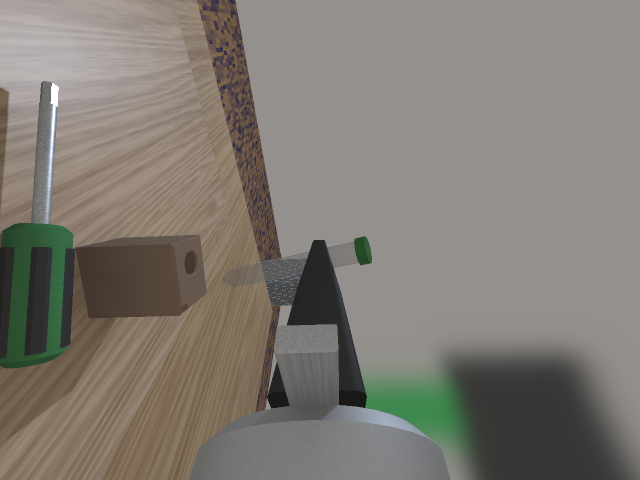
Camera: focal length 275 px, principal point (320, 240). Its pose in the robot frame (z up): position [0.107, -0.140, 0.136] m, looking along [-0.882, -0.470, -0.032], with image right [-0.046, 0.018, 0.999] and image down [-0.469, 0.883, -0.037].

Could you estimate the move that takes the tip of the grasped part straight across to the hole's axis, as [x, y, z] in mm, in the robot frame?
[11.9, -7.1, 0.0]
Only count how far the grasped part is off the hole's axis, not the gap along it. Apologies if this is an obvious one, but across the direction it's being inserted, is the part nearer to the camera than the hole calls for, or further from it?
further
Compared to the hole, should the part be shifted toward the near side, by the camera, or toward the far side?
Toward the near side, 8 mm.
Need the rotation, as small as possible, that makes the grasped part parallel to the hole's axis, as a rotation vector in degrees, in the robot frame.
[-1, -21, 0]
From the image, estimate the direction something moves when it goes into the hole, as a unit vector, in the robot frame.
[0.00, 0.00, -1.00]
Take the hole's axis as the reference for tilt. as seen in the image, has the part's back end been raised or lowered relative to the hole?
it's been raised.
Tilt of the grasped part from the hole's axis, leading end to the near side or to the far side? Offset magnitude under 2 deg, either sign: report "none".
far side
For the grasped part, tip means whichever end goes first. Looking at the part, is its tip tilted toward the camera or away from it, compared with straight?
away
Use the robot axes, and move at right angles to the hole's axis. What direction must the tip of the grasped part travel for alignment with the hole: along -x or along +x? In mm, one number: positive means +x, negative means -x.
+12
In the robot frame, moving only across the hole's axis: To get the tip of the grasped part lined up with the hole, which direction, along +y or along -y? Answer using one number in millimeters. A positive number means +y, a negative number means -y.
-7
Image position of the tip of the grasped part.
(222, 280)
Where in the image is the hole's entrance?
(191, 263)
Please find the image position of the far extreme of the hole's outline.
(197, 263)
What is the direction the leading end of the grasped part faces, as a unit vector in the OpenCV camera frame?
[-0.91, 0.22, 0.34]
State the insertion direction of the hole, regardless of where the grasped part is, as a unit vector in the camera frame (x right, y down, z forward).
[-1.00, 0.04, 0.03]
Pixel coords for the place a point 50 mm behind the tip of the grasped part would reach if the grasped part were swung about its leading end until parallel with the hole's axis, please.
(302, 277)
